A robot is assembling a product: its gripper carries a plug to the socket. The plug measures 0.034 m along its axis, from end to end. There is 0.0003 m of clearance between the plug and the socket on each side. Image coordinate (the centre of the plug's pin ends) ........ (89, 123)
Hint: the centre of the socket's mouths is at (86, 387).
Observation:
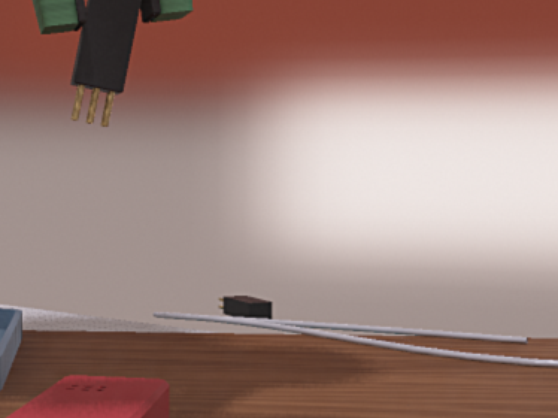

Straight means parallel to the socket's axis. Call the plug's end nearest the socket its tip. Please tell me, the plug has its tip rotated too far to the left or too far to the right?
Too far to the left.
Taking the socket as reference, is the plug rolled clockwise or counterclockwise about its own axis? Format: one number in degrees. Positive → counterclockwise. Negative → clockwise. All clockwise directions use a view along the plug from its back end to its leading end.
21
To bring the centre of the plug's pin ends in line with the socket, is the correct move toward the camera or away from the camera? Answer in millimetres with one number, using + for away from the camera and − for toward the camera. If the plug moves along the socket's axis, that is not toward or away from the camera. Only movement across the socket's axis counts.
5.4
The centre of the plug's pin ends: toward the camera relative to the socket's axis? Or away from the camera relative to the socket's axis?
Toward
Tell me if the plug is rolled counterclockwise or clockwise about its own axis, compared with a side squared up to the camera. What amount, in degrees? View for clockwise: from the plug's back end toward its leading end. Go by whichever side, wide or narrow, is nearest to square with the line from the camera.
Counterclockwise, 6 degrees
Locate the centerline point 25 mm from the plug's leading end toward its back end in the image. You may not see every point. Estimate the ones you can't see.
(110, 16)
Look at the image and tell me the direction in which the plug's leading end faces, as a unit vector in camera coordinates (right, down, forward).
[-0.20, 0.98, -0.01]
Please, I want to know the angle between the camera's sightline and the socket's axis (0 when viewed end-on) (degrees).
79 degrees
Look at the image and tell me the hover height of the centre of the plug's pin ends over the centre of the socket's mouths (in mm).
62.2 mm
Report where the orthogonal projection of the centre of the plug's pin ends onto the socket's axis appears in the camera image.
(88, 124)
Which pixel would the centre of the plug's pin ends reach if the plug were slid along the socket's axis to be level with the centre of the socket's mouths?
(87, 392)
